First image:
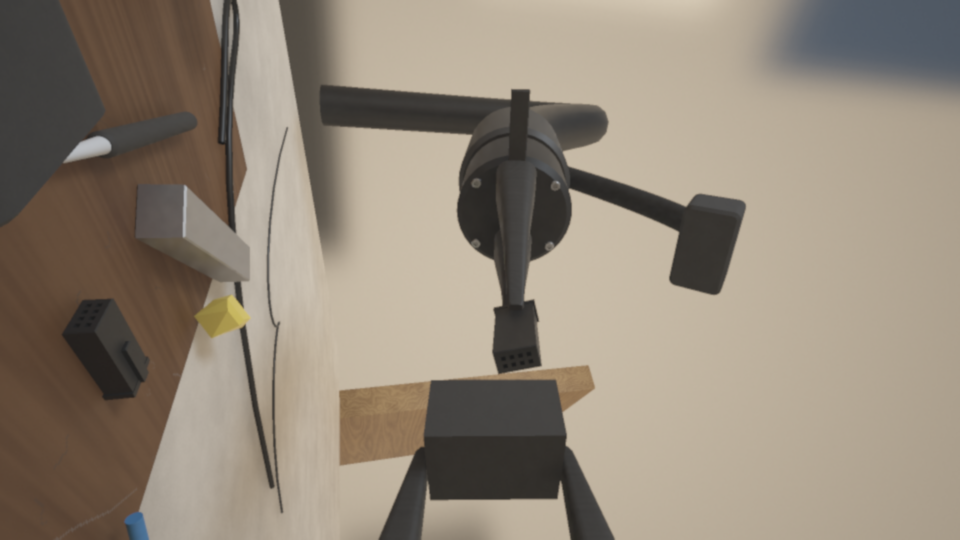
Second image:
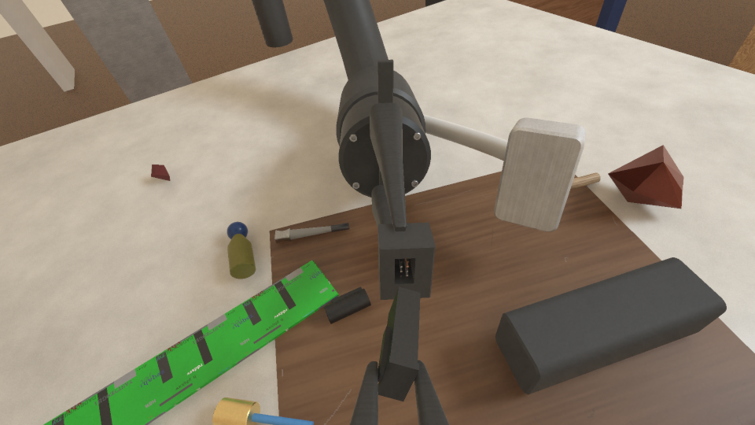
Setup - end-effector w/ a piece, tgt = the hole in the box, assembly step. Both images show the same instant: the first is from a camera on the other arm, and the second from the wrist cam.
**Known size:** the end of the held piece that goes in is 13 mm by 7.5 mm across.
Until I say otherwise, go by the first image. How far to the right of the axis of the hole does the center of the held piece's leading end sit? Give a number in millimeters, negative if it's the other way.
5.3

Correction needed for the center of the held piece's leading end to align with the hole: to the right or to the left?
Left

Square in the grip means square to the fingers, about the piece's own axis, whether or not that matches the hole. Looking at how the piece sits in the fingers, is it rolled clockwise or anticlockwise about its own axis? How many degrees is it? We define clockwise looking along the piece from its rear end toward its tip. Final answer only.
16 degrees clockwise

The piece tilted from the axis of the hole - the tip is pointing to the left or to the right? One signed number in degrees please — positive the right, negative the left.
-3

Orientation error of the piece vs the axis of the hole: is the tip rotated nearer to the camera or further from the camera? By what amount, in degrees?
10 degrees nearer

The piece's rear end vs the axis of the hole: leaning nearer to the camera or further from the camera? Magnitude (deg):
10 degrees further

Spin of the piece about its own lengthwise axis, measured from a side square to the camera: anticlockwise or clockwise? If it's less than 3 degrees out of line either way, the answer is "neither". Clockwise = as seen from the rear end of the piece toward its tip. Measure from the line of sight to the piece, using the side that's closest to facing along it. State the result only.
Clockwise

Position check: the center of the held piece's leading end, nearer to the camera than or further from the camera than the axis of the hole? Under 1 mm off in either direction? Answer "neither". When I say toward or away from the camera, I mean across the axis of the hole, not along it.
Further

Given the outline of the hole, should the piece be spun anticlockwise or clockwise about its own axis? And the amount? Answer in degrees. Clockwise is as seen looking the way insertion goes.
15 degrees anticlockwise
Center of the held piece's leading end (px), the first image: (517, 360)
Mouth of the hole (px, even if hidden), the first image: (500, 412)
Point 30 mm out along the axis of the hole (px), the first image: (497, 333)
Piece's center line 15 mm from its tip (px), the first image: (516, 334)
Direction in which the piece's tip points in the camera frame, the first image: [-0.05, 0.36, -0.93]
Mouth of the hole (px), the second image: (404, 271)
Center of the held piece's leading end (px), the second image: (404, 302)
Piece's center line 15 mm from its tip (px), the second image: (400, 337)
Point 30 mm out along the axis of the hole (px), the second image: (414, 334)
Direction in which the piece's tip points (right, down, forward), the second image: [0.12, -0.49, 0.86]
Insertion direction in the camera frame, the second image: [-0.06, -0.55, 0.83]
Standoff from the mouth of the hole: 21.4 mm
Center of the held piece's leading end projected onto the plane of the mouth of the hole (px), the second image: (398, 261)
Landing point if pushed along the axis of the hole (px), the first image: (523, 419)
